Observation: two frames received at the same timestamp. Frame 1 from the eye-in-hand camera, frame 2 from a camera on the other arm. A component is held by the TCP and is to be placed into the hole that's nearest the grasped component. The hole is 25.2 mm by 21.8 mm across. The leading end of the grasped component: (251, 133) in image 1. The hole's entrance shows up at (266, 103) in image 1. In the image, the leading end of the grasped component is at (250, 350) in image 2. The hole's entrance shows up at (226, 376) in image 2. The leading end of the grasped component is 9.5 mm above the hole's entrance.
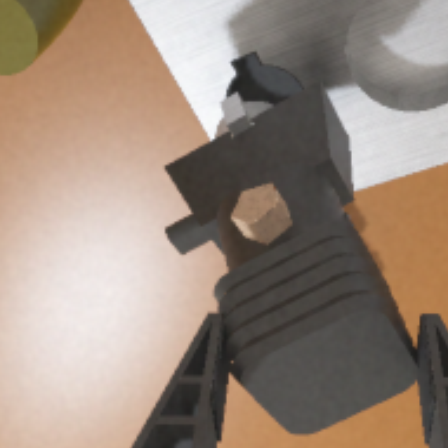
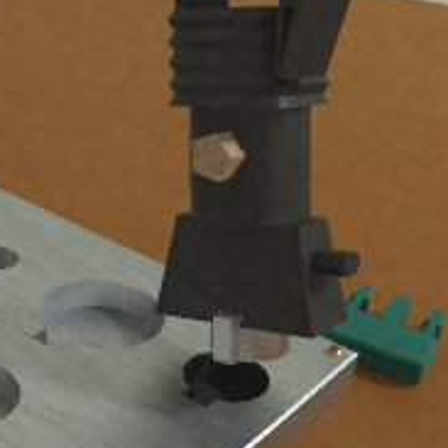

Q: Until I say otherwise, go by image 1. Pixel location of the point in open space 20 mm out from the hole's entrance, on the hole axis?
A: (257, 141)
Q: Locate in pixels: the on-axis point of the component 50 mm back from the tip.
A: (291, 250)
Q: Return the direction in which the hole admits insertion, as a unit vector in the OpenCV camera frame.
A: [0.08, -0.69, 0.72]
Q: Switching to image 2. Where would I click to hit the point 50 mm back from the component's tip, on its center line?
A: (250, 162)
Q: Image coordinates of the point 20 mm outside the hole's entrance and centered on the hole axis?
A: (236, 313)
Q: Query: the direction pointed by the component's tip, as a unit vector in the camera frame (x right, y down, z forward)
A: [0.02, 0.99, 0.15]
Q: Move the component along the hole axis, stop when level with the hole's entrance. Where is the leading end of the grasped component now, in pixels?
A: (245, 379)
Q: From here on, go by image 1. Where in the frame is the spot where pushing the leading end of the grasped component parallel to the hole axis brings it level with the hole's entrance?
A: (256, 116)
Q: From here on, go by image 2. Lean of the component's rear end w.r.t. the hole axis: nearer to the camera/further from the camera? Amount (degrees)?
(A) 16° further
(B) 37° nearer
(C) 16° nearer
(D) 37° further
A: A
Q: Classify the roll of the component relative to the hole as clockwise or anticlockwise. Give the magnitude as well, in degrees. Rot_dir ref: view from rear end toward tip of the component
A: anticlockwise, 1°
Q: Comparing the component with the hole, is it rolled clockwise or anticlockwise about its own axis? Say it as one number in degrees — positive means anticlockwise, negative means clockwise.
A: 1
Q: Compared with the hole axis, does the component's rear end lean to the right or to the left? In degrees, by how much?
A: left, 9°
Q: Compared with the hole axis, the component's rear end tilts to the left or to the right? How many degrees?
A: left, 9°
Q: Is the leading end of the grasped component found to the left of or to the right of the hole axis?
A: right
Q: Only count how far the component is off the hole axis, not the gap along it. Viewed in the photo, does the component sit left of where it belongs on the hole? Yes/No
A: No
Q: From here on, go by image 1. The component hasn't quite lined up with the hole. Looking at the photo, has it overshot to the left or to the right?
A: It has overshot to the left.
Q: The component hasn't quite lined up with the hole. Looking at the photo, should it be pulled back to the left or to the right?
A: It should be pulled back to the right.
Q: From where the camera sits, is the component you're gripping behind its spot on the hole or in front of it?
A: Behind
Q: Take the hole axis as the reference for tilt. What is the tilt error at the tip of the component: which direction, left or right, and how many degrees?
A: Left, 18°
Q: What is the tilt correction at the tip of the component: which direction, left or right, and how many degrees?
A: Right, 18°
